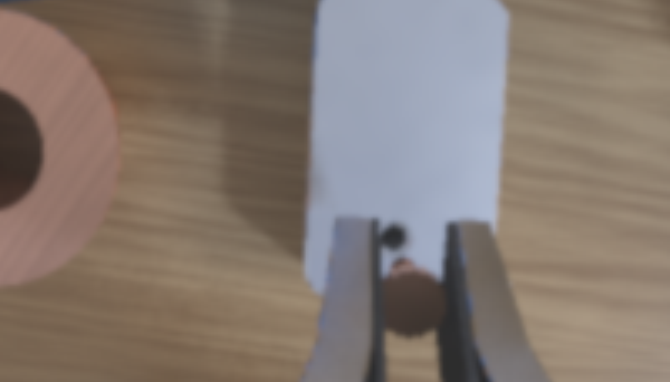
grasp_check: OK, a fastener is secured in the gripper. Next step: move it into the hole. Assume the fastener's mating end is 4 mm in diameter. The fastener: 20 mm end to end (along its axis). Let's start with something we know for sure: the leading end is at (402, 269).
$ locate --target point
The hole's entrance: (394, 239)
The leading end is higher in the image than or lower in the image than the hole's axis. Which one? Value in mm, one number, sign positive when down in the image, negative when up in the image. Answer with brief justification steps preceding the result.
Leading end at (402, 269), hole at (394, 239)
Gap along the axis ≈ 14.0 mm
Pushed straight in, it lands at (394, 248)
Its miss has a component of 9.8 px down in the image
Scale that way ≈ 5.99 px/mm
Offset = 9.8 / 5.99 = 1.6 mm
Final answer: +1.6
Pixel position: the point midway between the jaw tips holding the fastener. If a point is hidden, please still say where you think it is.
(408, 278)
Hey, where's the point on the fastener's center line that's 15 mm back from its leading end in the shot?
(409, 295)
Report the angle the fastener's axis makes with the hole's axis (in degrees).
2°
